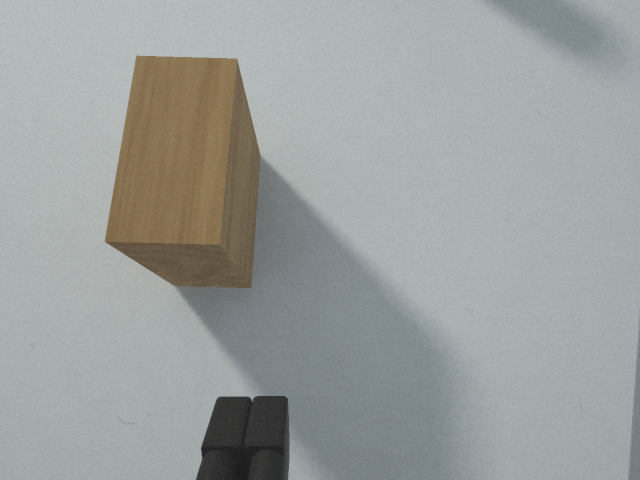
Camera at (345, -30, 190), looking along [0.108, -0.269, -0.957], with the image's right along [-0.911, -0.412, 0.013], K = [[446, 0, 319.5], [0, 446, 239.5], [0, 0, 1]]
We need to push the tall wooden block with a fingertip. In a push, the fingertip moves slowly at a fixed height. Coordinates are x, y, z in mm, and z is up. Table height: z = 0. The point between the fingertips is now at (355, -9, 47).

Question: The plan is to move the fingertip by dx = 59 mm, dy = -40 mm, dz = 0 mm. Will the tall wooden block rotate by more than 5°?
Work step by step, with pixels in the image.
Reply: The push goes from (253, 427) to (149, 233).
In the image, it goes mostly up.
The center of mass is at (201, 187). Projected to the push's height, it's at (192, 172).
The push's line passes left of the center of mass.
Pushing up, left of the center of mass, turns it clockwise.
Answer: Yes
